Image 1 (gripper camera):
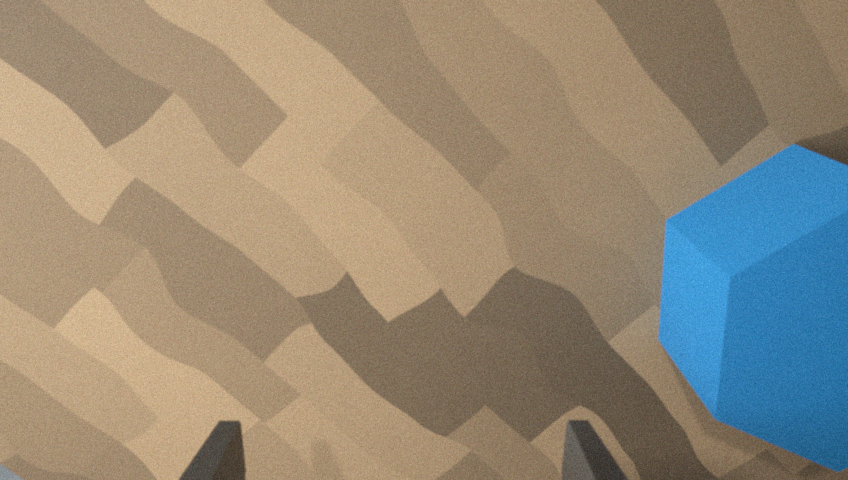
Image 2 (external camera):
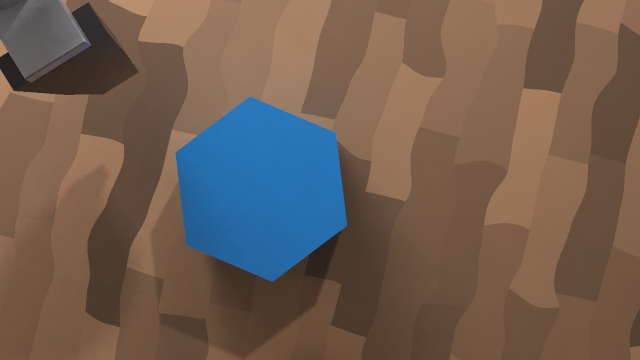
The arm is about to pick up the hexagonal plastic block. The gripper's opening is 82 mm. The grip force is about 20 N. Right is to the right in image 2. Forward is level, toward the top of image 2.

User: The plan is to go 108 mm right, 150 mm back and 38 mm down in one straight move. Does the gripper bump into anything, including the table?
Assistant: Yes
